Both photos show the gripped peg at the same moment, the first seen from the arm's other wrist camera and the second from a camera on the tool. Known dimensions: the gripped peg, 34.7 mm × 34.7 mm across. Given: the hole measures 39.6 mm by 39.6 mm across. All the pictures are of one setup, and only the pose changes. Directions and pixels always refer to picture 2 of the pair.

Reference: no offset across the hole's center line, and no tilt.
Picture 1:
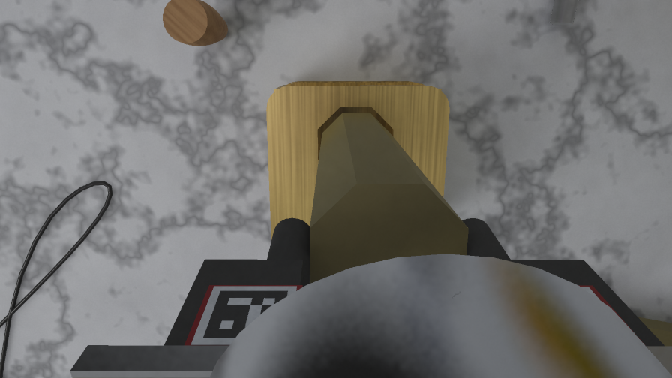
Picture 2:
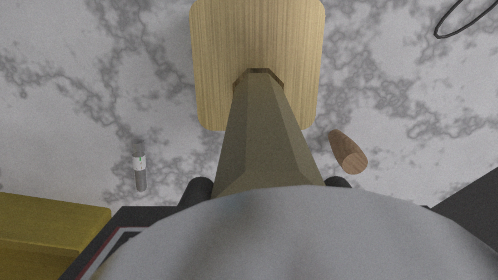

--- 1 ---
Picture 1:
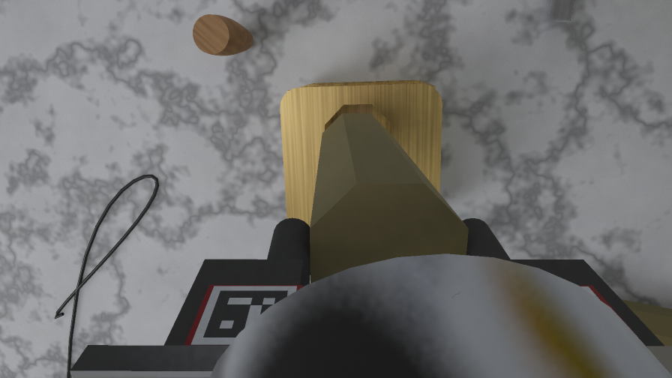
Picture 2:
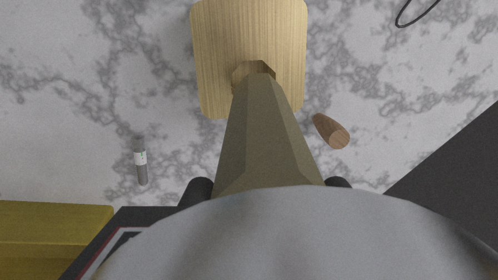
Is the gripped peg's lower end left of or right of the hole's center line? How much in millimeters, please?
1.1 mm left

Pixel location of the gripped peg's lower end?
(258, 96)

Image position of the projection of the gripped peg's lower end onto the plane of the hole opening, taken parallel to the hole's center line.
(252, 85)

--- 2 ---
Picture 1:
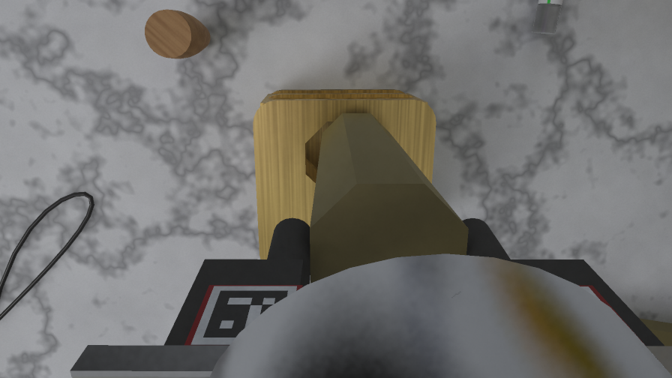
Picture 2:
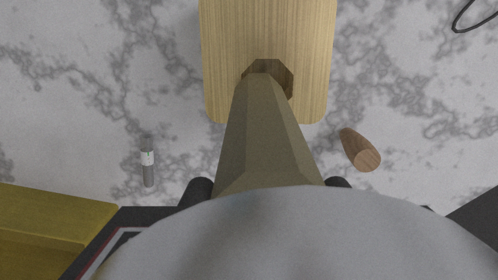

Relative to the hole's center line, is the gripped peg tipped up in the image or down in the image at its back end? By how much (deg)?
2 degrees down

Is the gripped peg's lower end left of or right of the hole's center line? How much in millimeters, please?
6.4 mm left

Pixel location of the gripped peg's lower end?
(258, 96)

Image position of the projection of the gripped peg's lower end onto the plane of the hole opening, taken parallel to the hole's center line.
(258, 95)

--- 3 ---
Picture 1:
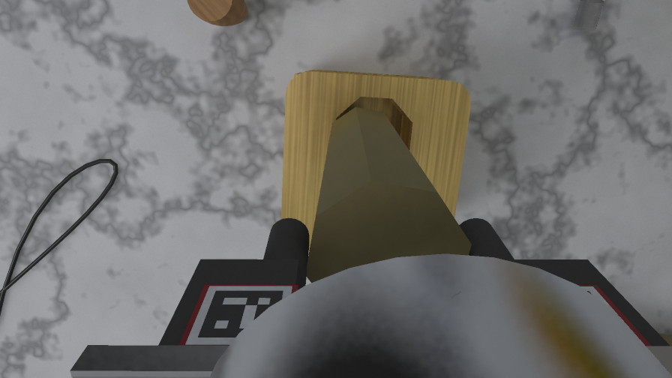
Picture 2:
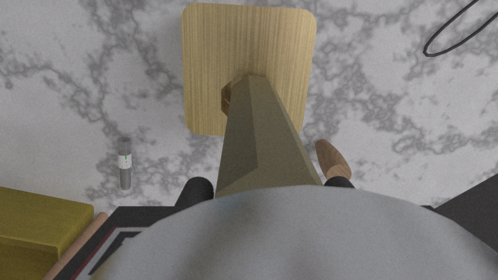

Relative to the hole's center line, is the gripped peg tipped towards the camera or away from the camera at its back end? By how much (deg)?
1 degree towards

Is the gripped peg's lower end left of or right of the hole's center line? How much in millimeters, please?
5.6 mm right

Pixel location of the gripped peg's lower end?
(253, 99)

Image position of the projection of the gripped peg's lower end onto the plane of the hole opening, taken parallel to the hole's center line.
(253, 97)

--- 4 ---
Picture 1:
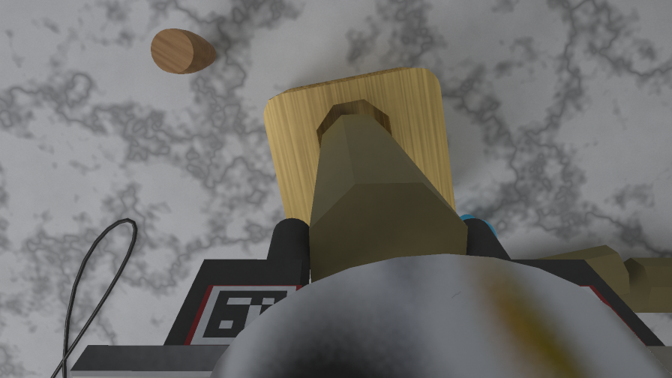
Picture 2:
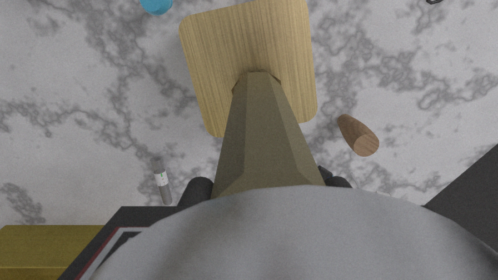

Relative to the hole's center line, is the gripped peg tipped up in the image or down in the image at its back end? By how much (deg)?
0 degrees

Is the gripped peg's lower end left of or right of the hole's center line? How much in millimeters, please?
0.1 mm right

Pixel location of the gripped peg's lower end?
(258, 95)

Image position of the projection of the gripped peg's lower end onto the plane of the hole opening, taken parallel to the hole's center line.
(257, 91)

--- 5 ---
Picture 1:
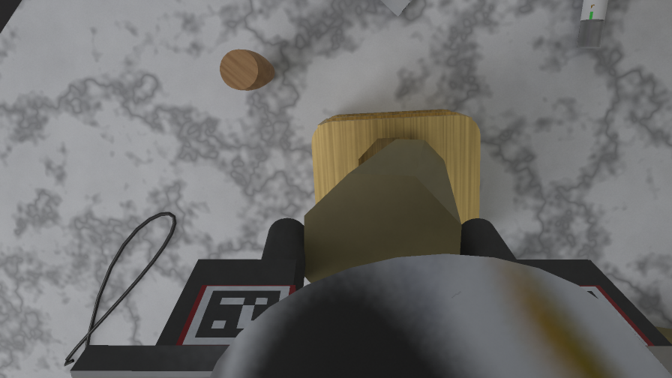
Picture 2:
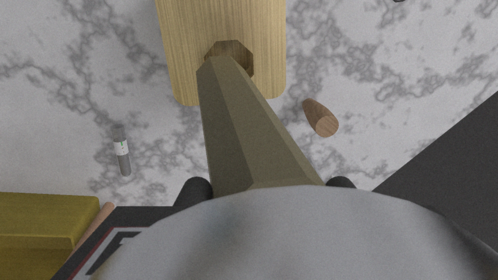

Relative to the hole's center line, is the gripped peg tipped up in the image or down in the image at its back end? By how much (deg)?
4 degrees down

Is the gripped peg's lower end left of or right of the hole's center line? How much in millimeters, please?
6.6 mm left

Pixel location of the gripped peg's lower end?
(220, 80)

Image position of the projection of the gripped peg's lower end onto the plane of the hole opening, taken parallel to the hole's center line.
(221, 72)
